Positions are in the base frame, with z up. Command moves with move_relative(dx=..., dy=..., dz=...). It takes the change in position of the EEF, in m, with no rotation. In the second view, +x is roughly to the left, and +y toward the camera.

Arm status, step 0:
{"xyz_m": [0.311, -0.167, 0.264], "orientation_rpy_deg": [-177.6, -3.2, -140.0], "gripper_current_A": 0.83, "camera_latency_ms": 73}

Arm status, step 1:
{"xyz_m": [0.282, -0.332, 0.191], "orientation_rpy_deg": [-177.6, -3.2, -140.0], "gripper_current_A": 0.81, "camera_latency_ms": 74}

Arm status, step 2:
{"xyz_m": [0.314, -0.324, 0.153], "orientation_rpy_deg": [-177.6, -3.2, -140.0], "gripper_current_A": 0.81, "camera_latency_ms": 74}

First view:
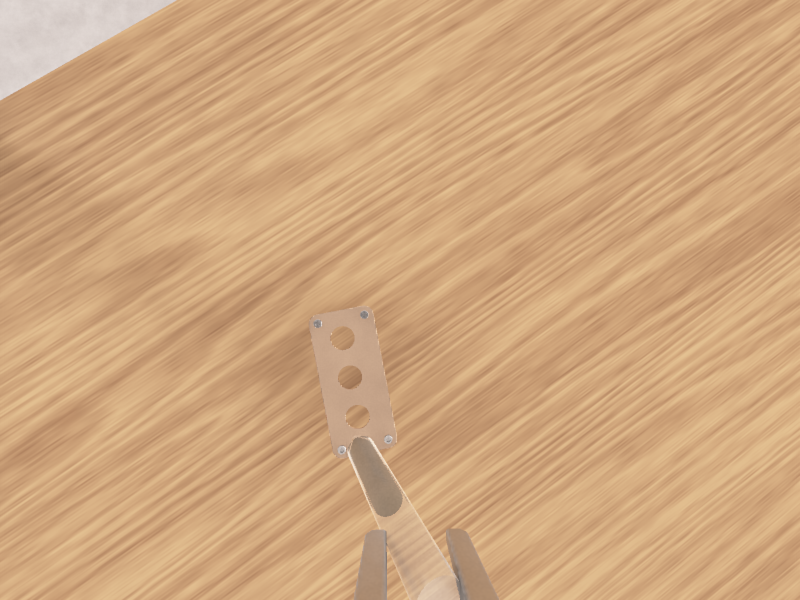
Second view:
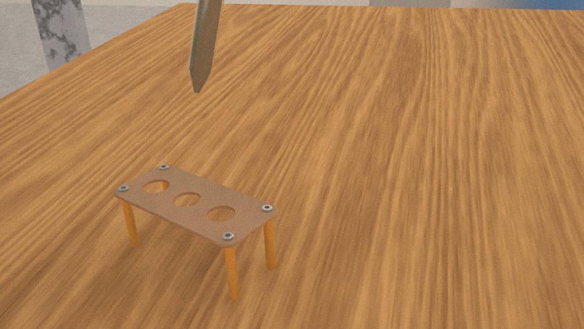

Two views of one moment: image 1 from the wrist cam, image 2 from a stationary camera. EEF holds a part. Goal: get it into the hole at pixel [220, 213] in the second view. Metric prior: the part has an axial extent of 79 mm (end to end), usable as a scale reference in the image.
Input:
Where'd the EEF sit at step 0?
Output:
[0.311, -0.167, 0.264]
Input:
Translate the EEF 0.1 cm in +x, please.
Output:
move_relative(dx=0.001, dy=0.000, dz=0.000)
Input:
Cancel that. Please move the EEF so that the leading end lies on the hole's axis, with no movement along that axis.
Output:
move_relative(dx=-0.005, dy=0.007, dz=0.000)
